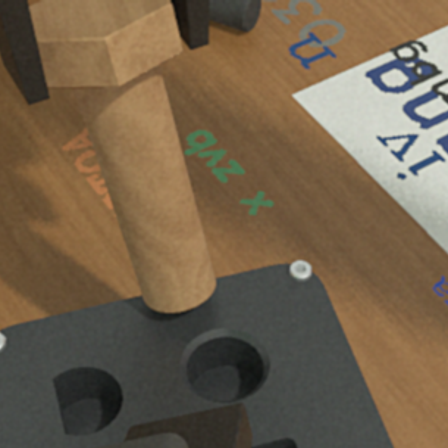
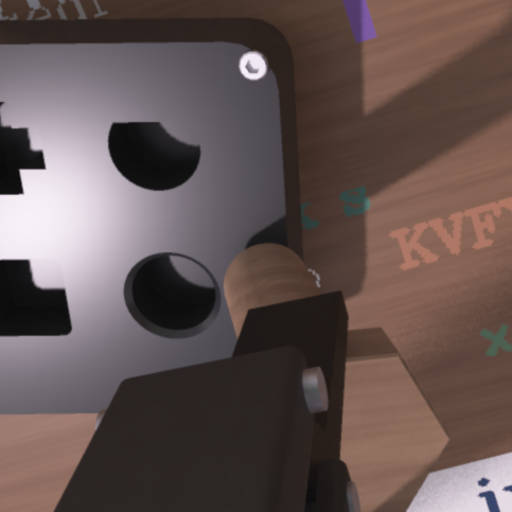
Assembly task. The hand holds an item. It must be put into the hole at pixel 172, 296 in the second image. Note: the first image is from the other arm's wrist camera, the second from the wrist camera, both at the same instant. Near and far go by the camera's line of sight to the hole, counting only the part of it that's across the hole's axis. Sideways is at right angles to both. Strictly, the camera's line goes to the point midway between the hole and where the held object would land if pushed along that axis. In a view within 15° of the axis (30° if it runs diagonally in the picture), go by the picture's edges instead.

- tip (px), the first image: [179, 288]
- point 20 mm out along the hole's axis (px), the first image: [222, 323]
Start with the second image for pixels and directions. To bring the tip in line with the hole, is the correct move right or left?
left
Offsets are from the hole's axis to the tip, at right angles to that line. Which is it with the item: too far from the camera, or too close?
Too close to the camera, 16.3 mm.
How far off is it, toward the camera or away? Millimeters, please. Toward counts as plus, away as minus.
+16.3 mm
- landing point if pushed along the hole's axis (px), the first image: [180, 300]
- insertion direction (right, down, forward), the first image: [-0.04, 0.54, 0.84]
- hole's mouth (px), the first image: [225, 364]
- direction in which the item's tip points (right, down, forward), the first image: [0.14, 0.71, 0.69]
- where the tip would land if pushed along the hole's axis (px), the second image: [269, 274]
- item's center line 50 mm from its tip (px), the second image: [302, 364]
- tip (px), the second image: [266, 283]
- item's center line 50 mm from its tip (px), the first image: [134, 138]
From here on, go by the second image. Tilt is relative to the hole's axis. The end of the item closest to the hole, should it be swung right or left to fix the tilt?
It should be swung right.
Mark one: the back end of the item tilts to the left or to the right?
right
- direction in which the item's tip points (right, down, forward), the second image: [-0.27, -0.28, 0.92]
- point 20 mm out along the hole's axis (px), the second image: [154, 333]
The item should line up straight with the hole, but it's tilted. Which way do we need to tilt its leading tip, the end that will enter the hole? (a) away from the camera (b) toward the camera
b
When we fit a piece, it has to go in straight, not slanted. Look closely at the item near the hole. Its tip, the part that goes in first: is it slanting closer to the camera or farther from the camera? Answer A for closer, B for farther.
B
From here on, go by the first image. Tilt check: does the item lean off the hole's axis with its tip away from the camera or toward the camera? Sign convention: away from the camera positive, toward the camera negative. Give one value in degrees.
-14
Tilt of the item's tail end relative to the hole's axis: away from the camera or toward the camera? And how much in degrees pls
away, 14°
